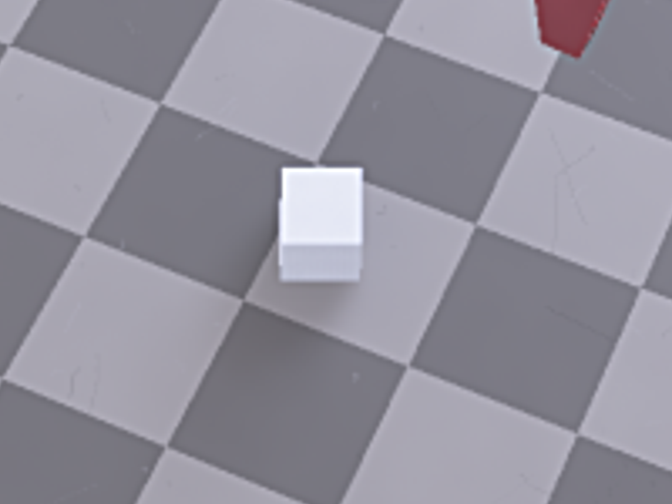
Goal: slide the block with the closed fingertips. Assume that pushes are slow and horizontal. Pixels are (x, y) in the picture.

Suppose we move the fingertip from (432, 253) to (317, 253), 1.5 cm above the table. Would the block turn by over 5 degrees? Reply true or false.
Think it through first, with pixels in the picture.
In the picture, it goes mostly left.
The center of mass is at (320, 224). Projected to the push's height, it's at (320, 218).
The push's line passes below the center of mass.
Pushing left, below the center of mass, turns it clockwise.
Answer: true
